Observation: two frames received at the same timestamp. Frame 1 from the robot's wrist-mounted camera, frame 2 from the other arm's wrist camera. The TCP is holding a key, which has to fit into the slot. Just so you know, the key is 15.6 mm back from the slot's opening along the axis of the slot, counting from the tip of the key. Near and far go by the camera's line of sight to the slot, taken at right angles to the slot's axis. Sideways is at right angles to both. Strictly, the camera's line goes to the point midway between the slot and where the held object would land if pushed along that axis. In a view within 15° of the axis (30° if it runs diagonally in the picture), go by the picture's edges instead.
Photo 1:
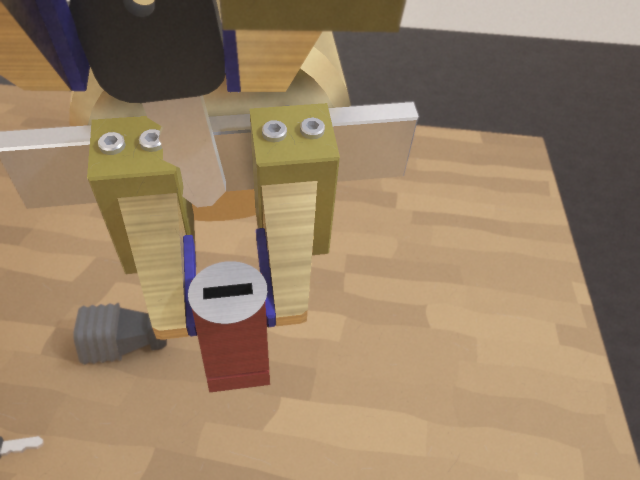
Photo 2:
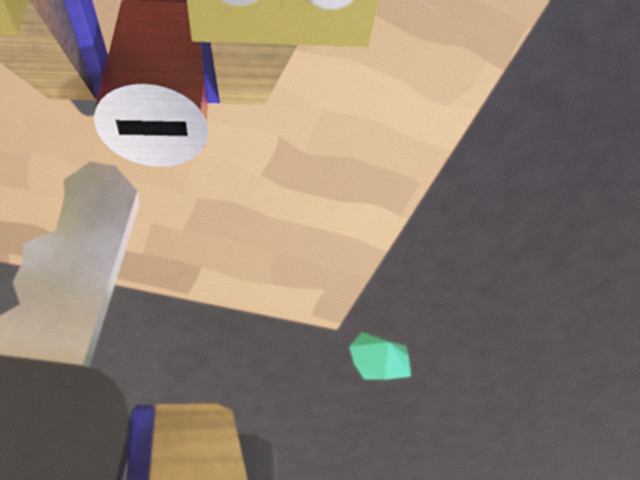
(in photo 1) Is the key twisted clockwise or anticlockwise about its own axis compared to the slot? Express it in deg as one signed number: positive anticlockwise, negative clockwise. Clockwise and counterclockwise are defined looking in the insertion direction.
-4.8

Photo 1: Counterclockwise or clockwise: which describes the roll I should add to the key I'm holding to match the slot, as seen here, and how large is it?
Counterclockwise, 4.8°.

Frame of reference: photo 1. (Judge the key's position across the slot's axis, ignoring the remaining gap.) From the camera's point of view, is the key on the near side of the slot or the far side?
The far side.

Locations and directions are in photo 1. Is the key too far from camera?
Yes

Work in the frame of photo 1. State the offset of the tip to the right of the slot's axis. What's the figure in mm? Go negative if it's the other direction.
-1.9

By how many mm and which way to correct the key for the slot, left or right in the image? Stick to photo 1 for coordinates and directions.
1.9 mm right

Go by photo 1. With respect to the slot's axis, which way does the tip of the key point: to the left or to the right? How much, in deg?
6.5° right

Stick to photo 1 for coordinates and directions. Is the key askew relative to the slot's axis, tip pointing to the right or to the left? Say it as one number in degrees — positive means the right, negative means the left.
6.5
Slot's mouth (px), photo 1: [227, 291]
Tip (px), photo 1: [204, 201]
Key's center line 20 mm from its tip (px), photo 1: [176, 109]
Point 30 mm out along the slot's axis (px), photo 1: [212, 169]
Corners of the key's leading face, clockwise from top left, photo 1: [197, 198], [212, 196], [211, 205], [197, 207]
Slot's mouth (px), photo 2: [152, 128]
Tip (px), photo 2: [103, 170]
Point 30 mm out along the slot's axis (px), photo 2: [121, 326]
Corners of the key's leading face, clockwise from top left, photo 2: [90, 161], [115, 165], [117, 179], [92, 176]
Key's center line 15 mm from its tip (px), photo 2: [60, 288]
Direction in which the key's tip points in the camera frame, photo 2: [0.06, -0.80, 0.60]
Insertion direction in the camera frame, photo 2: [-0.05, -0.80, 0.59]
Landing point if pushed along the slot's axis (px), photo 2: [123, 77]
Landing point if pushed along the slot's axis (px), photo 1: [213, 259]
